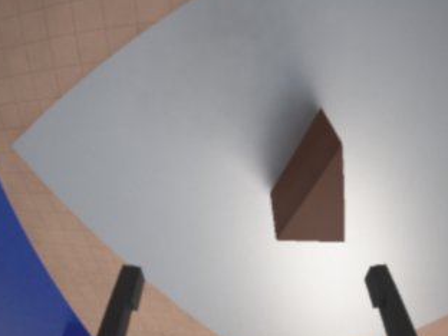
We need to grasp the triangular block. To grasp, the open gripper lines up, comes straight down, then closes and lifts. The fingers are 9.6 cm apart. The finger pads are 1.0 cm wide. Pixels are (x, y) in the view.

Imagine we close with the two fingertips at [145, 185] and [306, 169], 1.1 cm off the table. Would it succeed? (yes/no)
no
